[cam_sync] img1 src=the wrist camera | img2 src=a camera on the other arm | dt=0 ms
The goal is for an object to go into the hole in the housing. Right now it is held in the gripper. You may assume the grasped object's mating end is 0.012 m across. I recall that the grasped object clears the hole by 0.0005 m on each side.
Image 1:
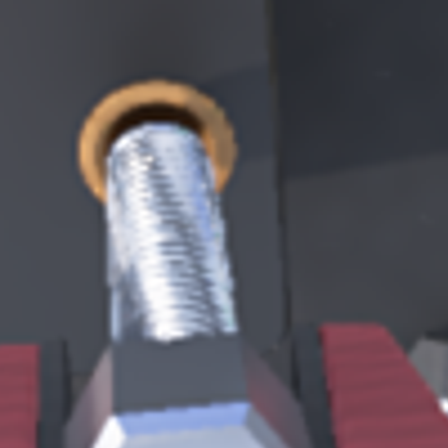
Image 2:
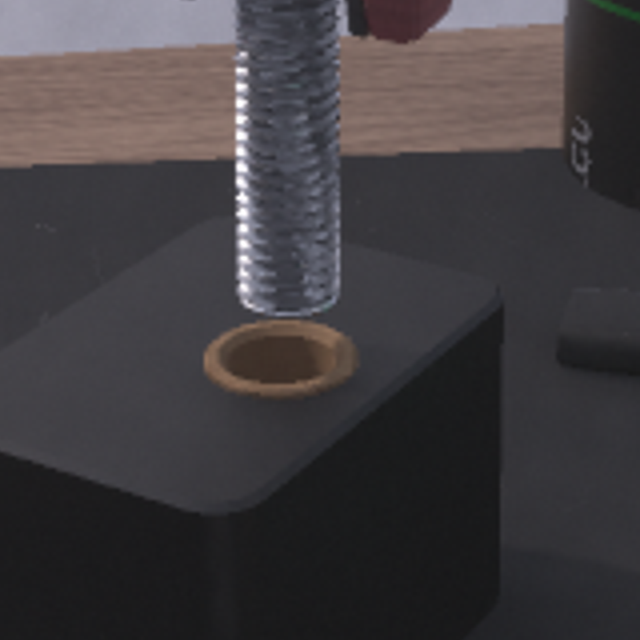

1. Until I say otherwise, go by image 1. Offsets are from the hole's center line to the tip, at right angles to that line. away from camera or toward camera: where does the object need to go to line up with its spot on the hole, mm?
away from camera, 2 mm
